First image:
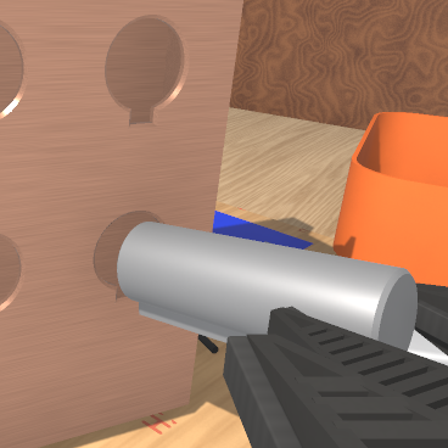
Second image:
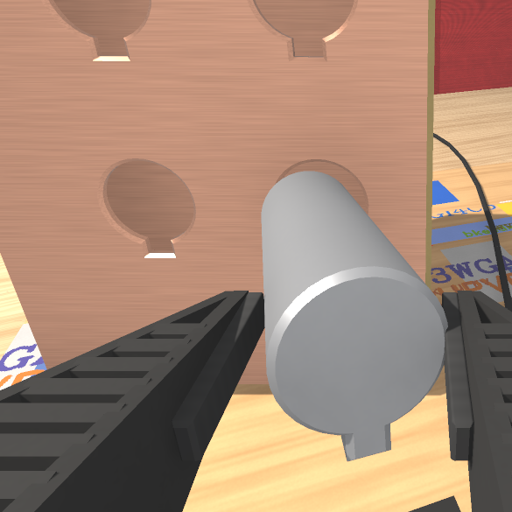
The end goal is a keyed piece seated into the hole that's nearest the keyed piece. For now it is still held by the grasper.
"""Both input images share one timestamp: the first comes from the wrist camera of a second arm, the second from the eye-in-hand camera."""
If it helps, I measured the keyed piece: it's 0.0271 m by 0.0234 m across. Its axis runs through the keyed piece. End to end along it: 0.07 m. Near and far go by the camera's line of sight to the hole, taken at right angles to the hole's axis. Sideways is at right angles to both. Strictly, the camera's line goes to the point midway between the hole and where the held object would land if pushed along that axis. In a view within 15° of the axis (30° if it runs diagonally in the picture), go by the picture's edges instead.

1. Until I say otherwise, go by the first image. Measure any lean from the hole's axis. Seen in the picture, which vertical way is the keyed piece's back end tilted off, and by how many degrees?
Up, 19°
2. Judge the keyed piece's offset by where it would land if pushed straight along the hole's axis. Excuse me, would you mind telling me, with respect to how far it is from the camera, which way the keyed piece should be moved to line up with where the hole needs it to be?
Farther from the camera
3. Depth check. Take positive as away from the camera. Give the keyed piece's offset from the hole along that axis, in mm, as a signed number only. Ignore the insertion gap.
-2
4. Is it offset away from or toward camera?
Toward
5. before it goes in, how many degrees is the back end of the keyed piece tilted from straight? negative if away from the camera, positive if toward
-8°
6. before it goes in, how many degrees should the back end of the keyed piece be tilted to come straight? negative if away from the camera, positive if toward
+8°
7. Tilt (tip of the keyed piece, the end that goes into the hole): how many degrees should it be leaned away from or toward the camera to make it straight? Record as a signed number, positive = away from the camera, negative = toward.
8°
